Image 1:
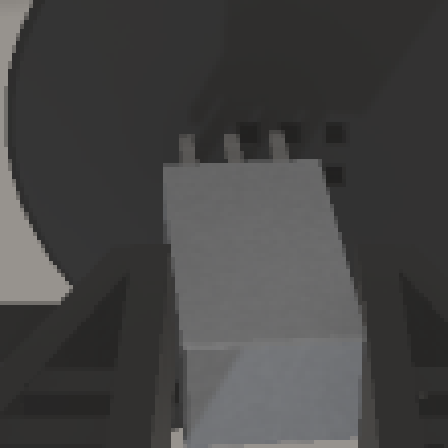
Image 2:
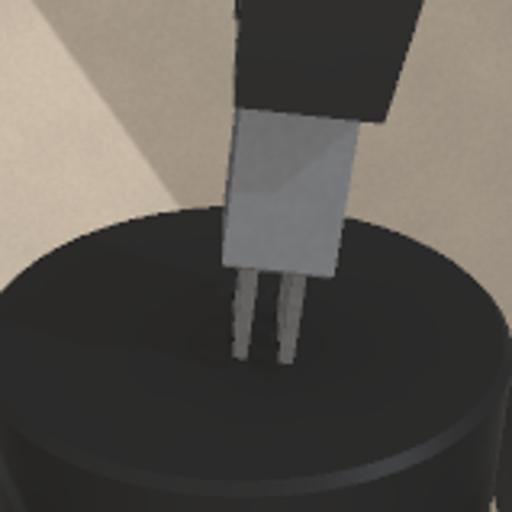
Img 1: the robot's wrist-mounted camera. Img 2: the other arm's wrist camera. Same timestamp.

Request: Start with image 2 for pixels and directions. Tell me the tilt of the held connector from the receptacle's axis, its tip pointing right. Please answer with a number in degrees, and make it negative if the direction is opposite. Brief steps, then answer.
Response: Tip at (261, 337)
10 mm back along its center line: (279, 215)
If it were straight, that would be at (263, 220)
The difference has a component of 16.3 px right
At about 13.63 px/mm, that's 16.3 / 13.63 = 1.2 mm
Its back end leans asin(1.2 / 10) = 7° that way, so its tip points left
=> -7

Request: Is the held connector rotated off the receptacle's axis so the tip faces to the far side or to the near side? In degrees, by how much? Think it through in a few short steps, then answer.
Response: If it were straight, the held connector would be seen about 58° from end-on
It's seen about 64° from end-on
Its back end leans 64 - 58 = 6° to the far side, so its tip points to the near side
=> near side, 6 degrees

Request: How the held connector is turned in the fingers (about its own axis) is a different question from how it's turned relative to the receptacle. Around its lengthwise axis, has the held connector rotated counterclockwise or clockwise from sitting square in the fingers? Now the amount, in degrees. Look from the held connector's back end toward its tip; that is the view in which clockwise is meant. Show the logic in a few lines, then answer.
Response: Across its tip, its midline runs from (232, 334) to (290, 340)
Square in the fingers, that would run from (232, 334) to (290, 340)
So it's rolled about 0°
=> 0 degrees

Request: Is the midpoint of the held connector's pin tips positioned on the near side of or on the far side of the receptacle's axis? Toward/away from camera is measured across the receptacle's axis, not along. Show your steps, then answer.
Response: Image 2: tip at (261, 337), receptacle at (259, 315)
Image 1: tip at (231, 160), receptacle at (290, 154)
Let g be the gap along the axis, d the offset away from image 2's camera, and s the offset to the right in image 2
s ≈ 0.2 mm
In image 2 it looks -1.7 mm out along the axis: 0.86 g + 0.51 d = -1.7
In image 1 it looks -4.7 mm across the axis (right is positive): 1.0 d - 0.06 s = -4.7
Solving: g = 0.8 mm, d = -4.7 mm
=> near side
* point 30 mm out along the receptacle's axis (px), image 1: (297, 322)
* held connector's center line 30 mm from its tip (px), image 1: (271, 378)
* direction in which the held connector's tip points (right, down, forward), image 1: [-0.10, -0.59, 0.80]
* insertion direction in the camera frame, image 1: [0.00, -0.49, 0.87]
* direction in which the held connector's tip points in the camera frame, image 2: [-0.12, 0.84, 0.53]
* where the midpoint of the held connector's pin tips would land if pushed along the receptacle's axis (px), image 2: (261, 346)
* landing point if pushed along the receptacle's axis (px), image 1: (231, 156)
